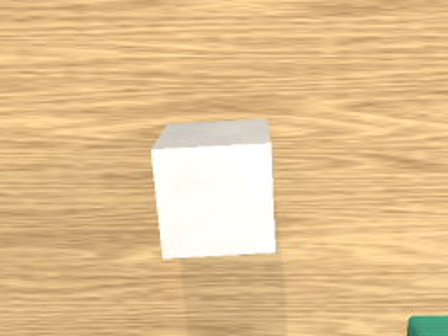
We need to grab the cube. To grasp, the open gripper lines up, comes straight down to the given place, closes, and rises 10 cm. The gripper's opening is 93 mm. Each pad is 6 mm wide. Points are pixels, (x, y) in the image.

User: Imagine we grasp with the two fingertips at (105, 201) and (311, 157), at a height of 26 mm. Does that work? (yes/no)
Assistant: yes
